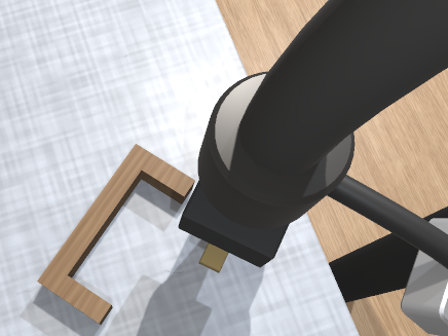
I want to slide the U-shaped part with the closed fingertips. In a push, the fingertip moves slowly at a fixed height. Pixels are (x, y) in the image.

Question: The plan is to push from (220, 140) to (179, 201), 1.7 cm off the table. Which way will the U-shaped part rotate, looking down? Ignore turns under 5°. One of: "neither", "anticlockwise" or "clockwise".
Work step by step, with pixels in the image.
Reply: In the image, it goes mostly down.
The center of mass is at (108, 226).
The push's line passes right of the center of mass.
Pushing down, right of the center of mass, turns it clockwise.
Answer: clockwise
